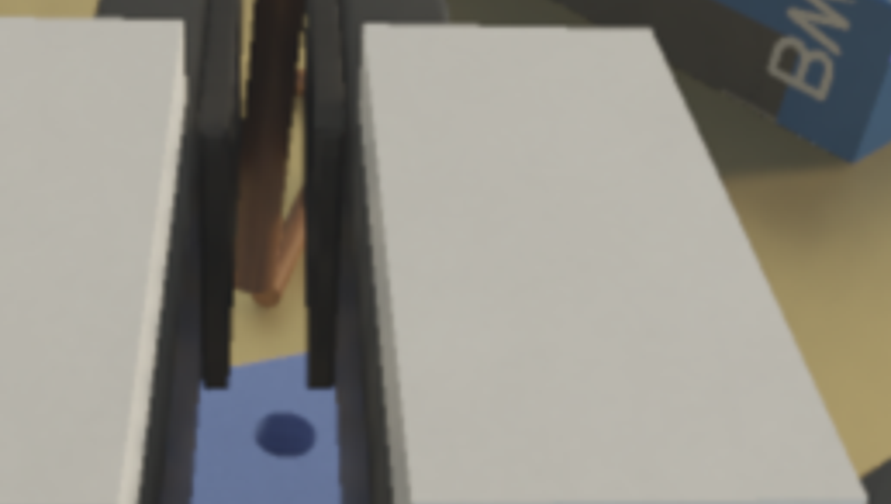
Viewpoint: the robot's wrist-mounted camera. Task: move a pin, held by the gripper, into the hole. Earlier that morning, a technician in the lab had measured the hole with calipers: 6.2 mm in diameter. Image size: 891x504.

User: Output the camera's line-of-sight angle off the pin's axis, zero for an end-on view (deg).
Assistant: 56
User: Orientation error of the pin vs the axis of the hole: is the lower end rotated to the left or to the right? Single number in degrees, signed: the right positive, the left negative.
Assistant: 1
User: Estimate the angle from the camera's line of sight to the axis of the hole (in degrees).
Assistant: 46
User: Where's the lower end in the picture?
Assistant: (252, 280)
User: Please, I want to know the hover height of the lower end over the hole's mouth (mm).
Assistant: 17.8
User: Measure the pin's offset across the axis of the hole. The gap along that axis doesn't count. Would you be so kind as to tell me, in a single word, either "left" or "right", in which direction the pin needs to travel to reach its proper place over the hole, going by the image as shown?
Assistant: right
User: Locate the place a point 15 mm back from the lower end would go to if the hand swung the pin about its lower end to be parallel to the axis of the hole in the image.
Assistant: (268, 142)
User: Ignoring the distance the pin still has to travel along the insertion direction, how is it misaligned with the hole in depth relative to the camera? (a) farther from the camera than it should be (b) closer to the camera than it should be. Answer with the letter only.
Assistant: a
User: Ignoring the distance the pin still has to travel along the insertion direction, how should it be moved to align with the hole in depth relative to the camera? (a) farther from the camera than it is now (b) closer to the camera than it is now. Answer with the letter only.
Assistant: b
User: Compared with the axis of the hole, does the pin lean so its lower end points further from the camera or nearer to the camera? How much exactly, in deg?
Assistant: 4 degrees nearer
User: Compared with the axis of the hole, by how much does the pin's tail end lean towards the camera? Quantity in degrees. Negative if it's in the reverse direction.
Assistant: -4
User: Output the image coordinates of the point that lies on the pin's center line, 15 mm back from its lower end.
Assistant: (266, 136)
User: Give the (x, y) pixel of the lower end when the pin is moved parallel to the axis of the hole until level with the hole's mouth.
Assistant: (235, 423)
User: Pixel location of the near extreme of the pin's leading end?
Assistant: (249, 293)
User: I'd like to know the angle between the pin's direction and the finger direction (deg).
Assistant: 94
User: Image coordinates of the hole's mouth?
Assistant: (284, 434)
